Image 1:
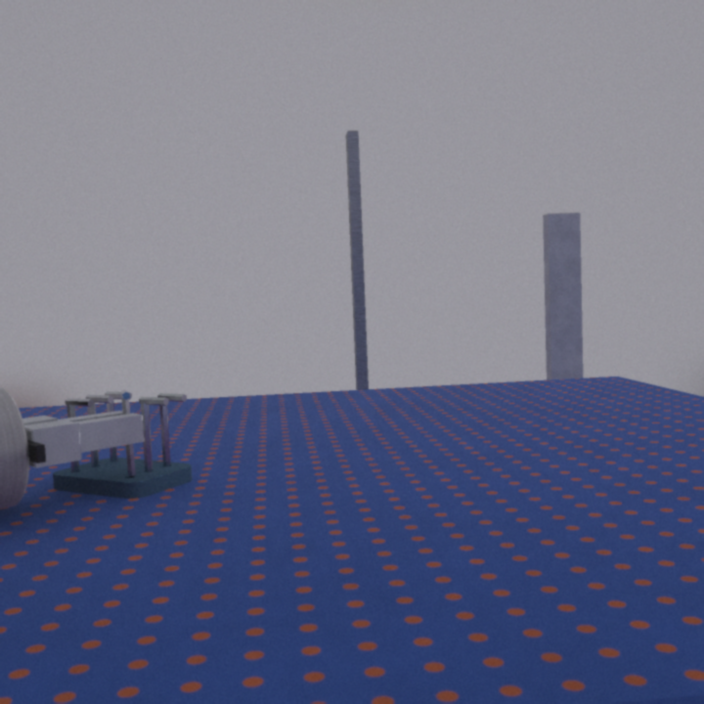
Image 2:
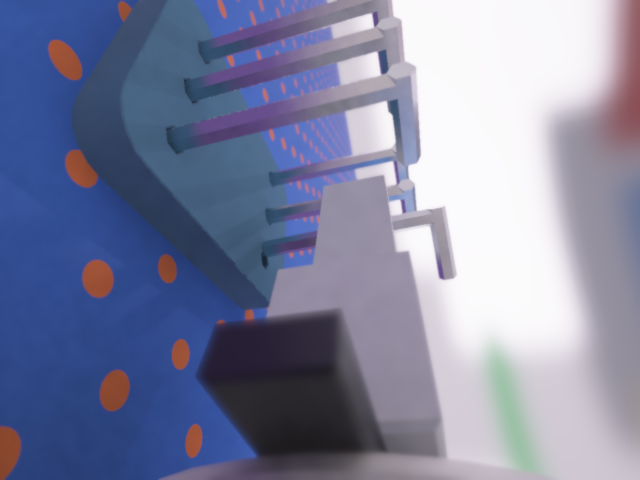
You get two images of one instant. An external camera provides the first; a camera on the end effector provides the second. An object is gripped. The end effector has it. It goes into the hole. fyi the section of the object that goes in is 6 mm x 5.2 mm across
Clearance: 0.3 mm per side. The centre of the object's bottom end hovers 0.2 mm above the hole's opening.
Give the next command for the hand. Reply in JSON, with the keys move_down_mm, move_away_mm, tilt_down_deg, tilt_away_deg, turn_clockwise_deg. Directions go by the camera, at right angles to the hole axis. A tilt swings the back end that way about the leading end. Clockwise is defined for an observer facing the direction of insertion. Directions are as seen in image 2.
{"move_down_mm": 3.7, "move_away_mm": -1.1, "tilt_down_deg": 1, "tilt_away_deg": 2, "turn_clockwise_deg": 18}
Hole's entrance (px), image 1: (129, 477)
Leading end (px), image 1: (132, 475)
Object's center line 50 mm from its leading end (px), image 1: (125, 407)
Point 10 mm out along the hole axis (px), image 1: (128, 463)
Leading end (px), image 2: (265, 249)
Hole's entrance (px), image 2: (265, 259)
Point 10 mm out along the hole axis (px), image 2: (291, 255)
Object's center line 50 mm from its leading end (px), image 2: (404, 222)
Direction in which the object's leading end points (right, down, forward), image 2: [-0.95, 0.19, 0.23]
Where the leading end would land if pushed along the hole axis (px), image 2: (264, 249)
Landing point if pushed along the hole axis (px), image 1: (132, 476)
